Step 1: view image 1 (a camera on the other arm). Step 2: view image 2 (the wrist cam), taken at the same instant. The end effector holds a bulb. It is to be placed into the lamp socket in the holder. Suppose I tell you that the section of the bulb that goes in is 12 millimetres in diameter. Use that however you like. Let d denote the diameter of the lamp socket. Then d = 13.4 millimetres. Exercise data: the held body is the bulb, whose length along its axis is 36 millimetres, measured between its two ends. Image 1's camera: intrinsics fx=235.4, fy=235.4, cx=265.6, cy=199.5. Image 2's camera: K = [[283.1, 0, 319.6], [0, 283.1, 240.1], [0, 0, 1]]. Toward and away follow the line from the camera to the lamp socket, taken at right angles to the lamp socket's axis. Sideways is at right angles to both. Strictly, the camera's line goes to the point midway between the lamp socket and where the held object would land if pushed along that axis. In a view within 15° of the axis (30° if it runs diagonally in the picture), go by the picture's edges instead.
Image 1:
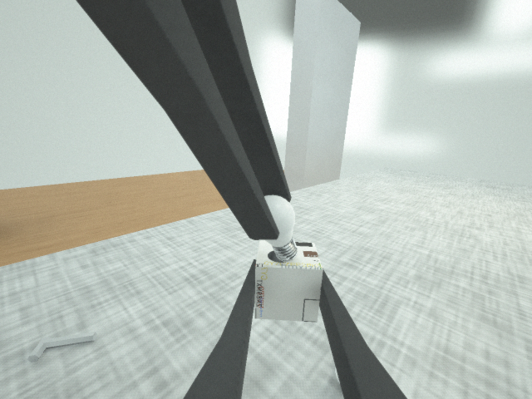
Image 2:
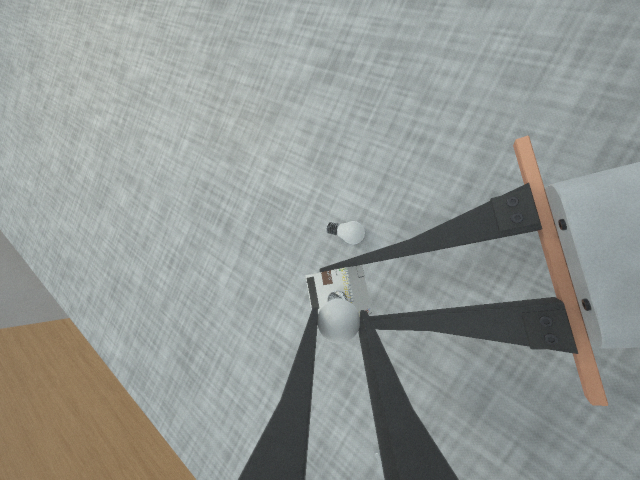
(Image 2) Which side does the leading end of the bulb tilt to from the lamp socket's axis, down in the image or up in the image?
Up
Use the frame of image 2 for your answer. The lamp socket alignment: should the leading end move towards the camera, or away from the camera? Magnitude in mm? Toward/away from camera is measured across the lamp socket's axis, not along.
3 mm away
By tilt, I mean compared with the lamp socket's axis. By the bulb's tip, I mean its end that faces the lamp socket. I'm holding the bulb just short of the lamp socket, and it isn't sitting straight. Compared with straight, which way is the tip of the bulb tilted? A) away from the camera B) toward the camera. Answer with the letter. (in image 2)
A
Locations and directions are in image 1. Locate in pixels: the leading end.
[287, 253]
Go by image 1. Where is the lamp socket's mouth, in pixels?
[279, 255]
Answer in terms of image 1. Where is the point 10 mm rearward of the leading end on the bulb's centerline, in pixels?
[281, 240]
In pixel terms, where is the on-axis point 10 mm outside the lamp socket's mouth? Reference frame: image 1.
[280, 239]
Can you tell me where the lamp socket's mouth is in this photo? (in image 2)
[337, 305]
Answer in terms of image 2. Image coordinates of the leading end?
[337, 298]
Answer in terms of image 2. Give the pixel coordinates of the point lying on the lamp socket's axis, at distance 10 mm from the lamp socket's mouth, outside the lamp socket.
[331, 308]
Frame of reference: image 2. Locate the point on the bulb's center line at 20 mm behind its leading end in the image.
[338, 315]
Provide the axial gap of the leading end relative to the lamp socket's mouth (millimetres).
3
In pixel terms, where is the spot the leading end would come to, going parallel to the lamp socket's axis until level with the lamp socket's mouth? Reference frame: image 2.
[338, 298]
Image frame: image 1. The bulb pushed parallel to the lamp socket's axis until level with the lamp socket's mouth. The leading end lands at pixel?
[287, 257]
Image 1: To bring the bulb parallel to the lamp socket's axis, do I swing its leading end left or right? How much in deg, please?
19° left
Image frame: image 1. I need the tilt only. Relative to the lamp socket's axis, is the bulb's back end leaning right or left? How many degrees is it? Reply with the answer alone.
19° left
